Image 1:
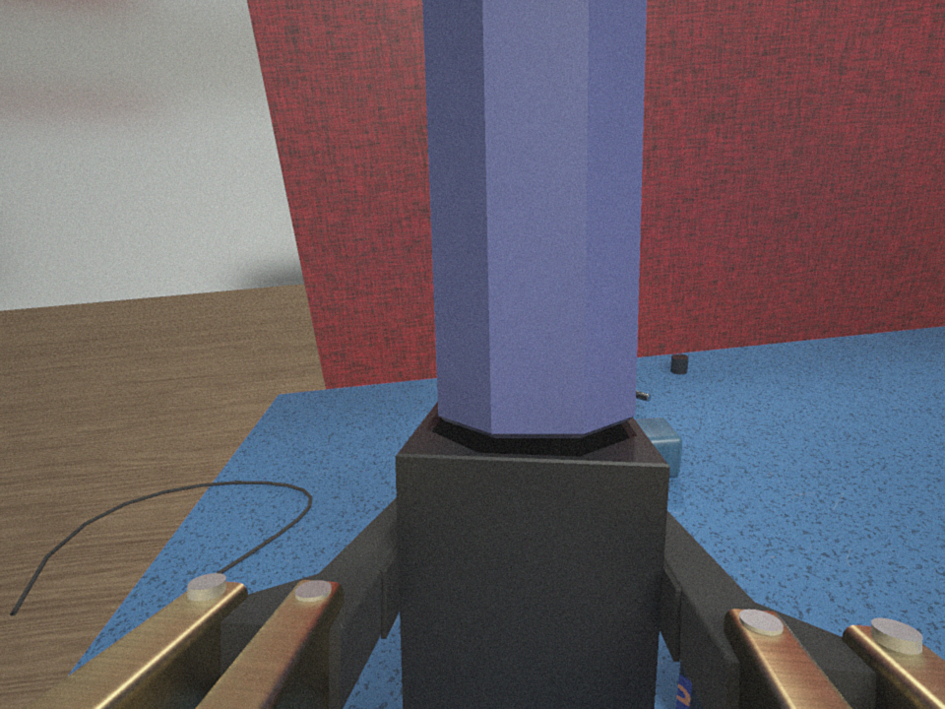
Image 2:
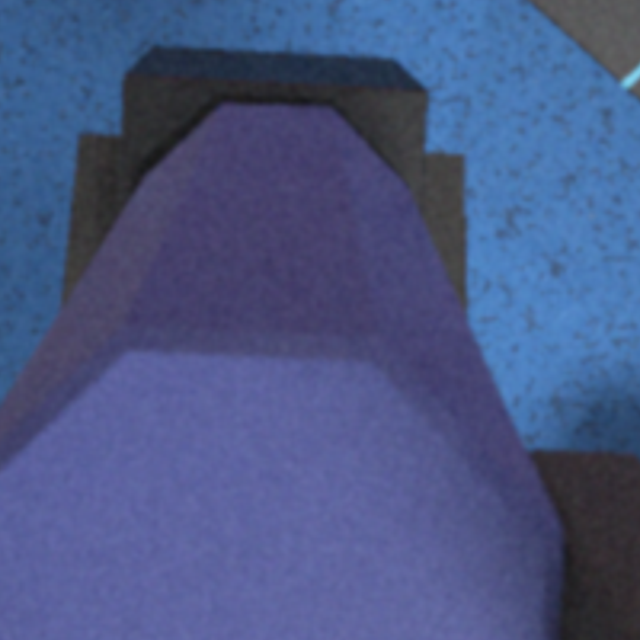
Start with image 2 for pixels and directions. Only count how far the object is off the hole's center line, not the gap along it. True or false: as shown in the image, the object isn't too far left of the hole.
True
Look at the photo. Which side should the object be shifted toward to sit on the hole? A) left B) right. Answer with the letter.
A
